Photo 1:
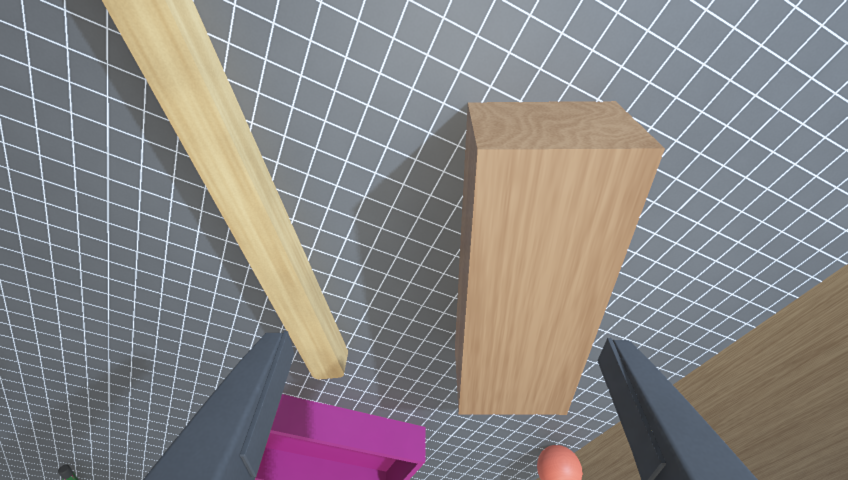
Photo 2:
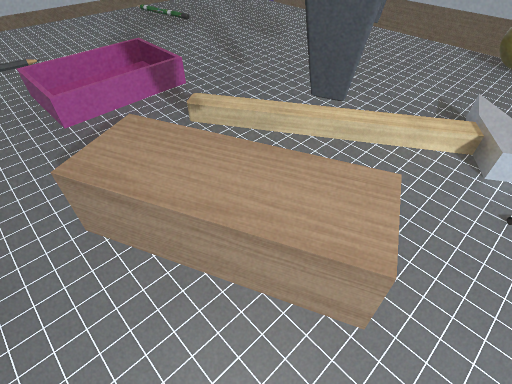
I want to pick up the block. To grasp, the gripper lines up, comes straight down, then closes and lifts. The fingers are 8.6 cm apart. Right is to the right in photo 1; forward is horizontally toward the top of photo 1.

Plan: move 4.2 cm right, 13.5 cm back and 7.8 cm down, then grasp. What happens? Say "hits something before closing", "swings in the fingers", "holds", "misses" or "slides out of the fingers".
misses

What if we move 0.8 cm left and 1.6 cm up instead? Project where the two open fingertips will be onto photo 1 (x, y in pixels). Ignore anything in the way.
(242, 393) and (590, 401)

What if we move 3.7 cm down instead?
(319, 257) and (567, 262)

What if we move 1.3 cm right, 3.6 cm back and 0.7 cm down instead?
(356, 394) and (607, 399)

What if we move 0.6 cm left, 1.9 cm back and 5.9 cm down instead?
(323, 258) and (528, 262)
